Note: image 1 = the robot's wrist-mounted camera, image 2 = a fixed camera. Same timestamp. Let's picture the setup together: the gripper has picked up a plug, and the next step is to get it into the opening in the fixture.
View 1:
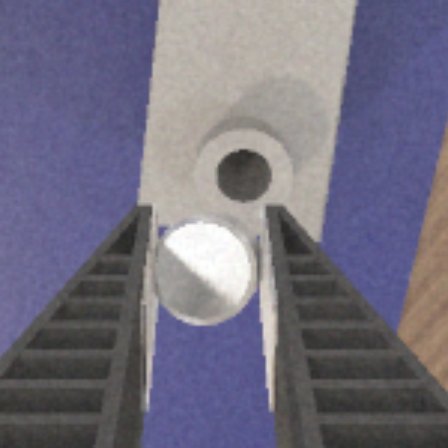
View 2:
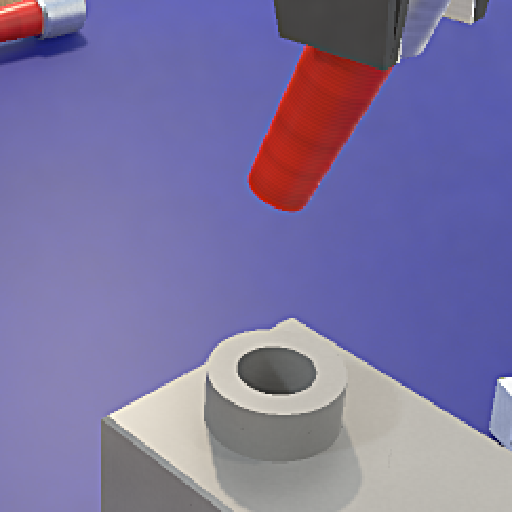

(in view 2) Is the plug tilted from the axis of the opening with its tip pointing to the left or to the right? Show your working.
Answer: Tip at (277, 189)
20 mm back along its center line: (339, 73)
If it were straight, that would be at (287, 54)
The difference has a component of 53.1 px to the right
At about 7.81 px/mm, that's 53.1 / 7.81 = 6.8 mm
Its back end leans asin(6.8 / 20) = 20° that way, so its tip points to the left
Answer: left

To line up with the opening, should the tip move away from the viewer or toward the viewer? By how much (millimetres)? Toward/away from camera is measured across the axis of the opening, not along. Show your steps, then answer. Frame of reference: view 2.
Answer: View 2: tip at (277, 189), opening at (276, 370)
View 1: tip at (232, 249), opening at (243, 176)
Let g be the gap along the axis, d the offset away from view 2's camera, and s the offset to the right in view 2
s ≈ -1.9 mm
In view 2 it looks 24.3 mm out along the axis: 0.8 g + 0.6 d = 24.3
In view 1 it looks -3.3 mm across the axis (right is positive): -0.87 d - 0.5 s = -3.3
Solving: g = 26.7 mm, d = 4.9 mm
Answer: toward, 4.9 mm

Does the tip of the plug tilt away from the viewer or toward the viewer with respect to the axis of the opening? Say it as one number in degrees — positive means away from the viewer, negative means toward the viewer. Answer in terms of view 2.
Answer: +6
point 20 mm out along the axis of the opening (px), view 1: (247, 213)
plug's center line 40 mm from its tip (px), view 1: (205, 268)
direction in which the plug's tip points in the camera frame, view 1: [0.12, 0.10, 0.99]
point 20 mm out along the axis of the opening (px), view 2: (286, 251)
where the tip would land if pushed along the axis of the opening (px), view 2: (265, 349)
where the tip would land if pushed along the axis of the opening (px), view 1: (229, 196)

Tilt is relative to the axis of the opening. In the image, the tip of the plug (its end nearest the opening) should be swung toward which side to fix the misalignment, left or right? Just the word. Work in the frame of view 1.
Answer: left

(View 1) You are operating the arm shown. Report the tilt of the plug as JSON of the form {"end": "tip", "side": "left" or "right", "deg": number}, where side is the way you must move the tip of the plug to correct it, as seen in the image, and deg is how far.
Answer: {"end": "tip", "side": "left", "deg": 5}
